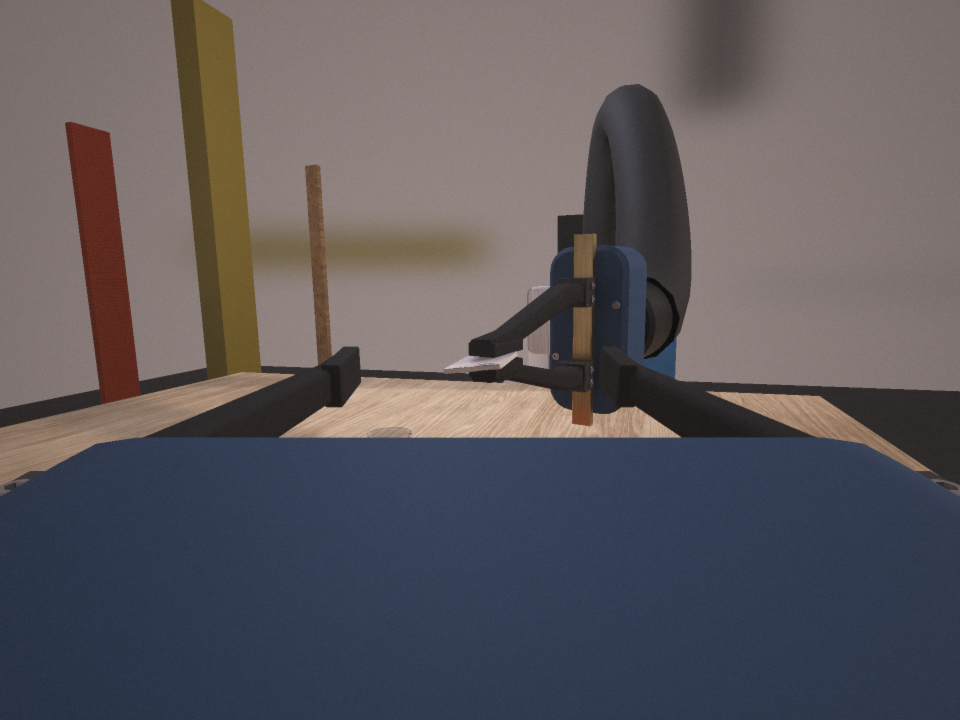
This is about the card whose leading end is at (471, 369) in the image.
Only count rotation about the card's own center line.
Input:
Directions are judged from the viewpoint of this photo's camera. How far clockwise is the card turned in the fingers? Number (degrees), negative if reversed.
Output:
-7
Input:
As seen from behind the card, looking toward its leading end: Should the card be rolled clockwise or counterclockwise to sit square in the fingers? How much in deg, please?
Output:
counterclockwise, 7°
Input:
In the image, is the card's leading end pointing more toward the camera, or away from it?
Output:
toward
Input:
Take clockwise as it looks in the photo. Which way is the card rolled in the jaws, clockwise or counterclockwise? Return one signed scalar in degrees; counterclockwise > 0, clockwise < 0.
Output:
+7
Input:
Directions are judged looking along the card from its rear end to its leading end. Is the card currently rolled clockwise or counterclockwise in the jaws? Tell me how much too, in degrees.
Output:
clockwise, 7°
